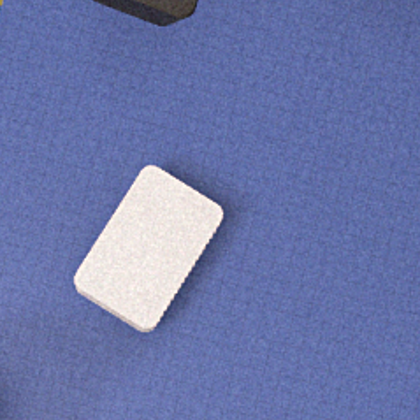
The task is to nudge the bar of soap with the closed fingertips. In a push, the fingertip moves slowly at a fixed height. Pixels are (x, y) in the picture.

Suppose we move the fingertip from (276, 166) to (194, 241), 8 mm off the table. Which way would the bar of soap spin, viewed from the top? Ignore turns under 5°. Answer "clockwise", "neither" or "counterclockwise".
clockwise
